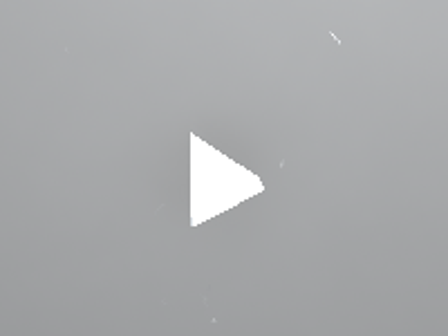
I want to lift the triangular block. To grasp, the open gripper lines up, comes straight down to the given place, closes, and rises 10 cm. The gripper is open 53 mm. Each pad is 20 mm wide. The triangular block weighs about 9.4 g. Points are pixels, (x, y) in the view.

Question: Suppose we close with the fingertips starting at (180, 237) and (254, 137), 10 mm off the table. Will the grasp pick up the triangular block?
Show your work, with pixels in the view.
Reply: Way in: clear.
The fingers overlap it by 10 mm from their tips.
Width at the pads: 29 mm
Once gripped, the pads press on it head-on.
Weight: about 9.4 g
Center of mass: (214, 180), 4 mm horizontally from the middle of where it's gripped
The pads can hold that.
Answer: Yes
